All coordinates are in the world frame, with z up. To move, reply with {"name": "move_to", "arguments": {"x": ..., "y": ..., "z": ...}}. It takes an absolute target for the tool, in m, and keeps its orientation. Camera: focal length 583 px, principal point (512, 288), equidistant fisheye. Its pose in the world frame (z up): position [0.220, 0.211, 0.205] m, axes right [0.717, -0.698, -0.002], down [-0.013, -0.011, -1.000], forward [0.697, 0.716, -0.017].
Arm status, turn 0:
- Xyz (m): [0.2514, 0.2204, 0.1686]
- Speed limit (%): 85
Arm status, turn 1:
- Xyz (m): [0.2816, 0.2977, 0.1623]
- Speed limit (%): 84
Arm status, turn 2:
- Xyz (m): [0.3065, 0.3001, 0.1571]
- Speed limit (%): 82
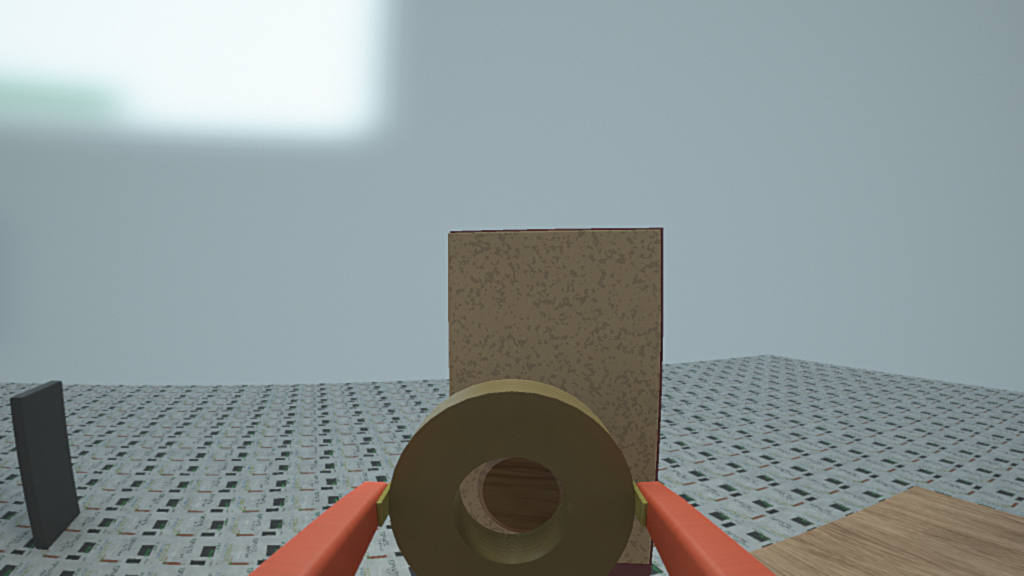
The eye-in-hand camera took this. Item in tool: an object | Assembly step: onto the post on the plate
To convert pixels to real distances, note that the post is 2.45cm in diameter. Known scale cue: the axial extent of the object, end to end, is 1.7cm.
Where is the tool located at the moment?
[0.3065, 0.3001, 0.1571]

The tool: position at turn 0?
[0.2514, 0.2204, 0.1686]
